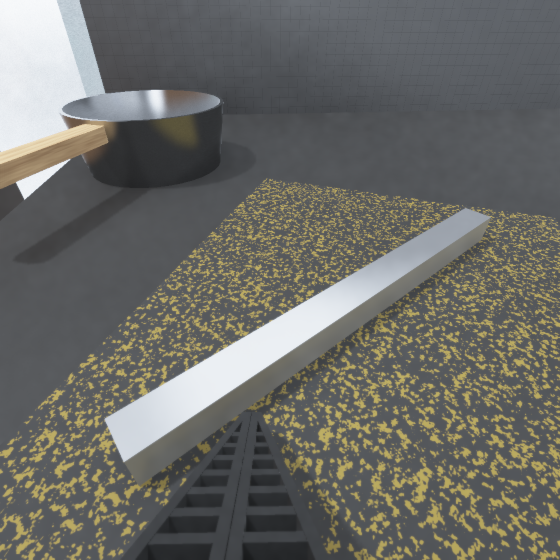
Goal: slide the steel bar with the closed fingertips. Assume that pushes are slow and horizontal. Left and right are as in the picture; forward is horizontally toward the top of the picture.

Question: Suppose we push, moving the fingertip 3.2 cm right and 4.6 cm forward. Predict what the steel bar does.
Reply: It slides along with almost no turn.
